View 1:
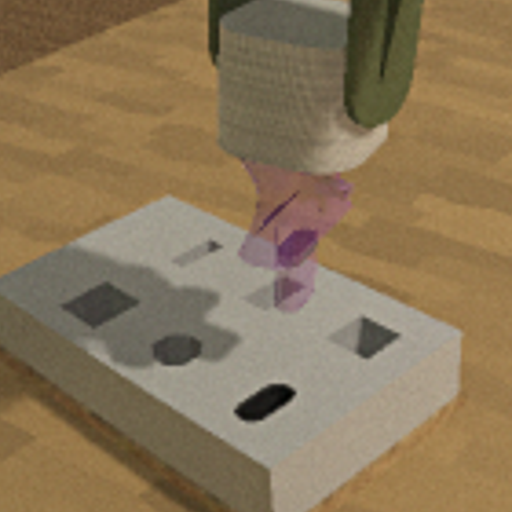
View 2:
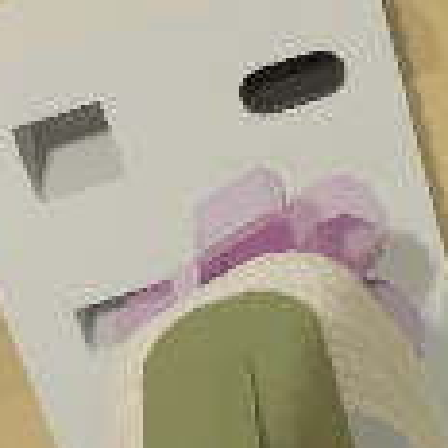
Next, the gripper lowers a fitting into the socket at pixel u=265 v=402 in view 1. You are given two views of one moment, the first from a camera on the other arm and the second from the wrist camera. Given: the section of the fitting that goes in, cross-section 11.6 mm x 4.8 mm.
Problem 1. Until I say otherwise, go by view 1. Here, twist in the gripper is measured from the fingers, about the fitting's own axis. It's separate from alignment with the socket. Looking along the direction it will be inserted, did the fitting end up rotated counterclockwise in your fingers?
Yes

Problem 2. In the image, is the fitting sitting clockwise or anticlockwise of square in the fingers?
anticlockwise

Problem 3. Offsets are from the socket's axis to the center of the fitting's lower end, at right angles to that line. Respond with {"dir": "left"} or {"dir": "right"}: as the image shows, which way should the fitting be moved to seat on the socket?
{"dir": "left"}

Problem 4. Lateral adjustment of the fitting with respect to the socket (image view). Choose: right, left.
Left

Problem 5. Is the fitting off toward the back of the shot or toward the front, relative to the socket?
Toward the back

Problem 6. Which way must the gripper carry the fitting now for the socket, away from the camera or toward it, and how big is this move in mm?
Toward the camera, 8.5 mm.

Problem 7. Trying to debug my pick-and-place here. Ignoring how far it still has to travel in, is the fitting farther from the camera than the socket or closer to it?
Farther

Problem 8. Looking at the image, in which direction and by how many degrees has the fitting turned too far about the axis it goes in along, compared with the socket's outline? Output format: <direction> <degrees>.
counterclockwise 18.9

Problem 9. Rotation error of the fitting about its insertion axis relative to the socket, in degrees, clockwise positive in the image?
-18.9

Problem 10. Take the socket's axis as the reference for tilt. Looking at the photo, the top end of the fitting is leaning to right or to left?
right

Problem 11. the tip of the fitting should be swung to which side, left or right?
right
